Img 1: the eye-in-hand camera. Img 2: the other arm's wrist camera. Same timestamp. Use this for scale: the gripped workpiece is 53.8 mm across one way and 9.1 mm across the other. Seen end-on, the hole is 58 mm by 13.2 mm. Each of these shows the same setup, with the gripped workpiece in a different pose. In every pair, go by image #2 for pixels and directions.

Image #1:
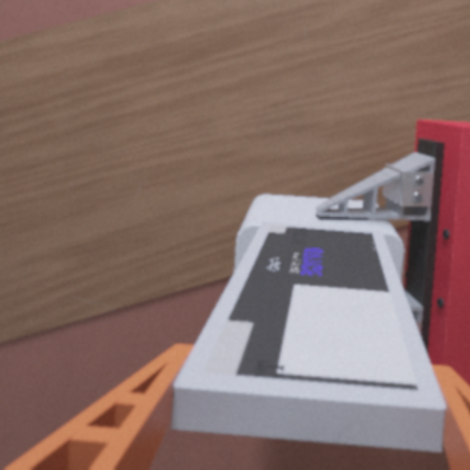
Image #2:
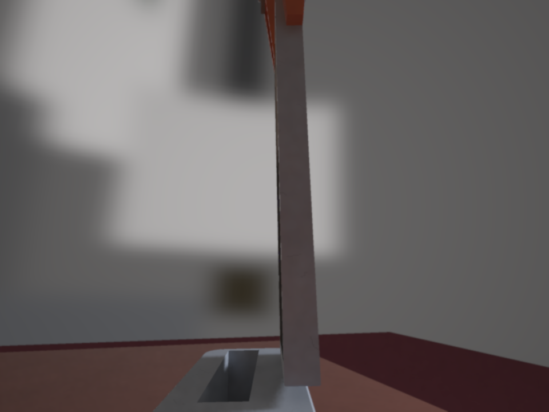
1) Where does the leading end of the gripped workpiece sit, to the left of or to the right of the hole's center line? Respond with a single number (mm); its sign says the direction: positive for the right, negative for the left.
20

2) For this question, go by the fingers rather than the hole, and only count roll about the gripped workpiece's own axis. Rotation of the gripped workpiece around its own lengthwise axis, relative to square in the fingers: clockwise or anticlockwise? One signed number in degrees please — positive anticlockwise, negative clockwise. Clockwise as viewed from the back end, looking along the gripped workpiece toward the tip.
0.0

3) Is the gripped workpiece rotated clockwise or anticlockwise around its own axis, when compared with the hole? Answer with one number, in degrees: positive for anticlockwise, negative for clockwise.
0.0
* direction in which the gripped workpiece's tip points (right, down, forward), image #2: [0.02, 0.96, -0.27]

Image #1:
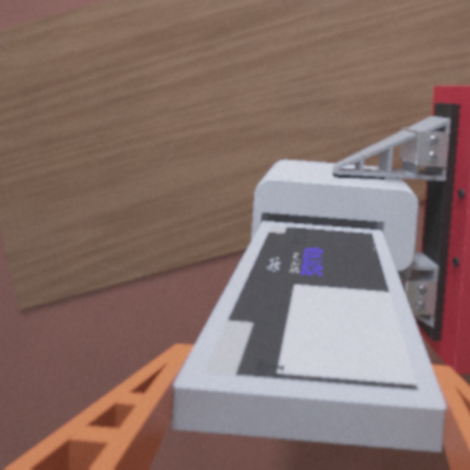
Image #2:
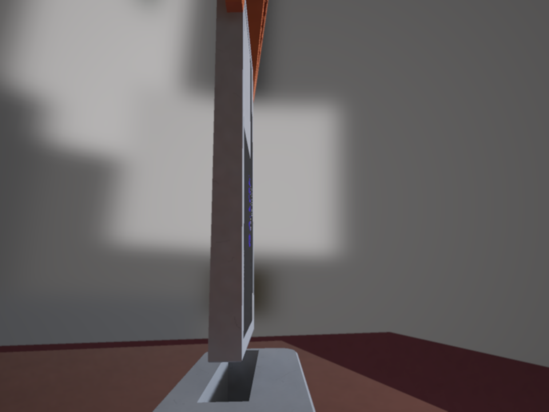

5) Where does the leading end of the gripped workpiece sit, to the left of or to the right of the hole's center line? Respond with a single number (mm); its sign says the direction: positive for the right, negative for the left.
0

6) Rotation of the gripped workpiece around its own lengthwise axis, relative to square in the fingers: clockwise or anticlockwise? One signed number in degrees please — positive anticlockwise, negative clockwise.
0.0

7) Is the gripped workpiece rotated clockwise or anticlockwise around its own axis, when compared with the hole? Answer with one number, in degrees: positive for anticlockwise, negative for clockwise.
0.0
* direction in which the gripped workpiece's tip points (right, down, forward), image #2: [0.02, 0.98, -0.22]
